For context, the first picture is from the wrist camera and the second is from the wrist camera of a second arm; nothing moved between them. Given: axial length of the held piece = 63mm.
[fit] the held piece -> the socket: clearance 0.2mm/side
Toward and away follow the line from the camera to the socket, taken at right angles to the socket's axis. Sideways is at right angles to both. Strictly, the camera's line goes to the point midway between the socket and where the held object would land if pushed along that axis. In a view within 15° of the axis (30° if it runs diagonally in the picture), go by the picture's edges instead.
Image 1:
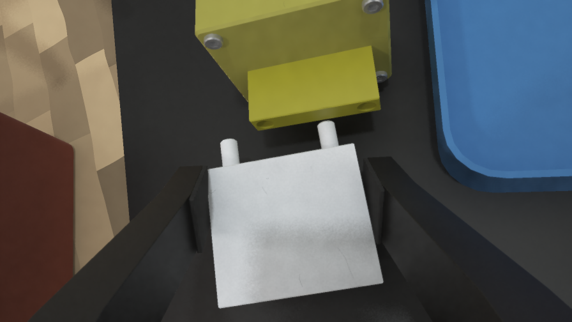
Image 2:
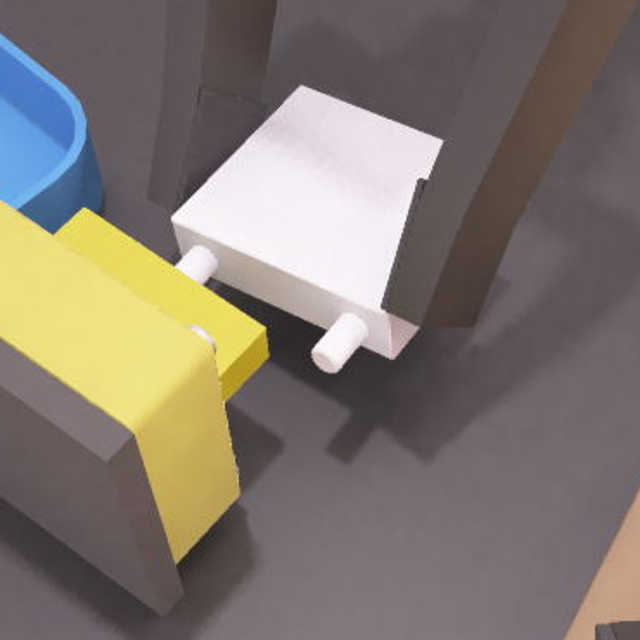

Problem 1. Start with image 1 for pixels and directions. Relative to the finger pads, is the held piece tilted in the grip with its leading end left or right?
Left

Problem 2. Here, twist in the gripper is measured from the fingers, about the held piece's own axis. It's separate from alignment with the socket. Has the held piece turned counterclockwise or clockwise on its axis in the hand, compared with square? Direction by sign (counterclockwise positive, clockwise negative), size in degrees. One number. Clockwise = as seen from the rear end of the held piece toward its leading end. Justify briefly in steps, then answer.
Across its leading end, its midline runs from (220, 142) to (333, 121)
Square in the fingers, that would run from (219, 140) to (333, 124)
So it's rolled about 6° counterclockwise
So: 6

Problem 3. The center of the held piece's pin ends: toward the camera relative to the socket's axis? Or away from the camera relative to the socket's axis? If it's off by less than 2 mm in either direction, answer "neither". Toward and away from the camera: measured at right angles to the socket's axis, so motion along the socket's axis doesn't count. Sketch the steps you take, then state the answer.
Image 1: leading end at (276, 132), socket at (314, 115)
Image 2: leading end at (246, 326), socket at (177, 280)
Let g be the gap along the axis, d the offset away from image 1's camera, and s the offset to the right in image 1
s ≈ -15.4 mm
In image 1 it looks 5.0 mm out along the axis: 0.9 g + 0.44 d + 0.02 s = 5.0
In image 2 it looks 3.9 mm out along the axis: 0.92 g - 0.28 d - 0.27 s = 3.9
Solving: g = 2.1 mm, d = 7.8 mm
So: Away

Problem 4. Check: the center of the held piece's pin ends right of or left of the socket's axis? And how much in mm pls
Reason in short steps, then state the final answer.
Leading end at (276, 132), socket at (314, 115)
Gap along the axis ≈ 2.2 mm
Pushed straight in, it lands at (276, 127)
Its miss has a component of 38.9 px left
Scale that way ≈ 2.52 px/mm
Offset = 38.9 / 2.52 = 15.4 mm
So: 15.4 mm left

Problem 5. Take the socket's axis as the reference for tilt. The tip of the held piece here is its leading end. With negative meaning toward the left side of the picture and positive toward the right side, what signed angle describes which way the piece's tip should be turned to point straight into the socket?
+5°

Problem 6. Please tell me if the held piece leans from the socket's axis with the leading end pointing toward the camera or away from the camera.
Toward

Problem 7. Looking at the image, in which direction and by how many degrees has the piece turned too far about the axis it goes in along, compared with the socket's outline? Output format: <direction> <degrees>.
clockwise 8

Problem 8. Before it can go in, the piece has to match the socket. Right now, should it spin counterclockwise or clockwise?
counterclockwise

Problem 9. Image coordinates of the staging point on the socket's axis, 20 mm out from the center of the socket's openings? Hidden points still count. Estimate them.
(319, 164)

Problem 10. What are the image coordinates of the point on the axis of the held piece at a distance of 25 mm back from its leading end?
(285, 192)

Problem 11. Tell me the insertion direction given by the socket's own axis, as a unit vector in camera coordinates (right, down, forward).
[-0.06, -0.94, 0.34]

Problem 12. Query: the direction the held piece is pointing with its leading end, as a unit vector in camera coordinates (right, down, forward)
[-0.15, -0.94, 0.29]

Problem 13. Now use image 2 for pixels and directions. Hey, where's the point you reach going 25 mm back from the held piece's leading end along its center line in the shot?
(313, 252)

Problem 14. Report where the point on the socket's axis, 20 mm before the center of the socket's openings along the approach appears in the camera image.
(238, 220)

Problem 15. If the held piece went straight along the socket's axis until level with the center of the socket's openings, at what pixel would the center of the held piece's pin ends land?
(240, 333)

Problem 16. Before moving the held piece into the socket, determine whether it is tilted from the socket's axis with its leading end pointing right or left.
Right
